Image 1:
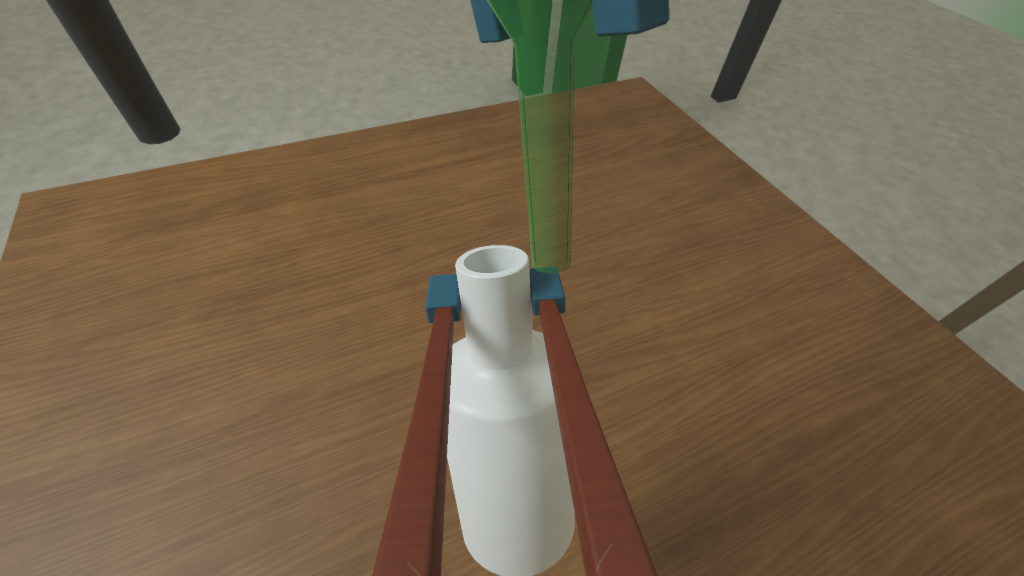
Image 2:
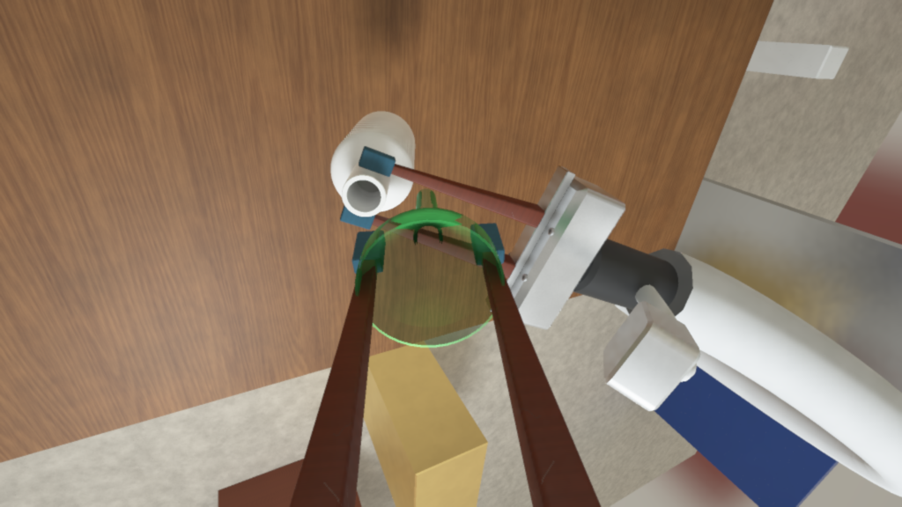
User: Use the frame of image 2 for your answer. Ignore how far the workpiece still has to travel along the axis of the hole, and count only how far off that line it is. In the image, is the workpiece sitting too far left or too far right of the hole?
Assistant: Right
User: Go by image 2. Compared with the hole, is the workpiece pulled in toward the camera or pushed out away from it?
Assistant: Pulled in
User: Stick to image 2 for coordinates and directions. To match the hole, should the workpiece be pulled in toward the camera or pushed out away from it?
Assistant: Pushed out
